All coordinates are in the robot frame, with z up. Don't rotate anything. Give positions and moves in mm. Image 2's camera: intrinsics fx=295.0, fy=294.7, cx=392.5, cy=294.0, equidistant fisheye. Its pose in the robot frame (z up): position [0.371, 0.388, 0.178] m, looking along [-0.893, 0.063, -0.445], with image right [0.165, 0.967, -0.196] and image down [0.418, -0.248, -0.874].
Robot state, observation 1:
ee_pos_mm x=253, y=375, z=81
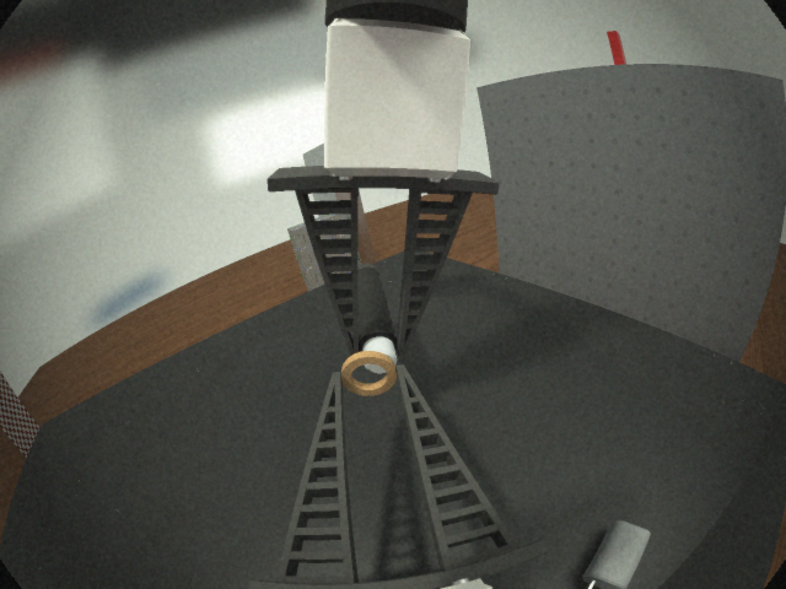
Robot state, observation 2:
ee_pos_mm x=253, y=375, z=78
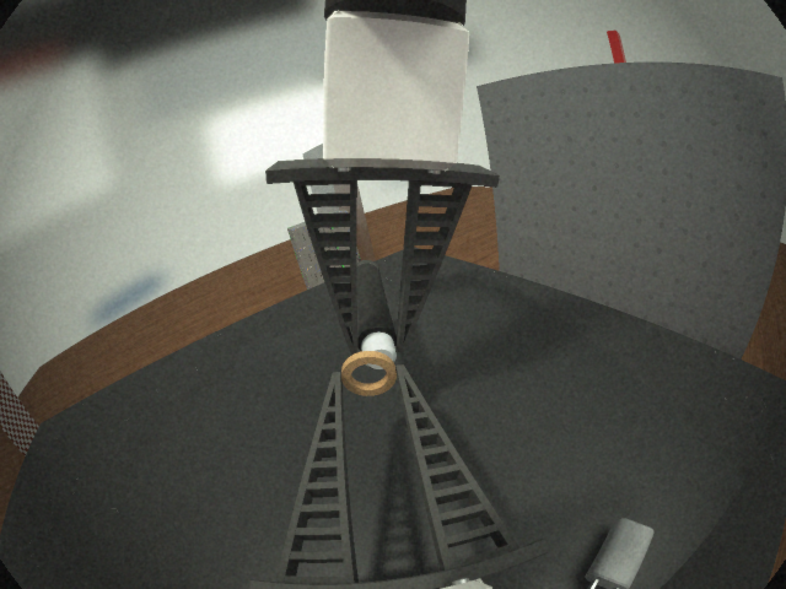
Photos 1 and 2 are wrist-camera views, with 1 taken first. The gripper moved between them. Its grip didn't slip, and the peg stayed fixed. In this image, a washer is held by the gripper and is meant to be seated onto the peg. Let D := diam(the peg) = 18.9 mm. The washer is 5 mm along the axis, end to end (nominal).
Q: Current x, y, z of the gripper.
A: x=253, y=375, z=78

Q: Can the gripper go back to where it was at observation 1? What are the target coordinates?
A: x=253, y=375, z=81
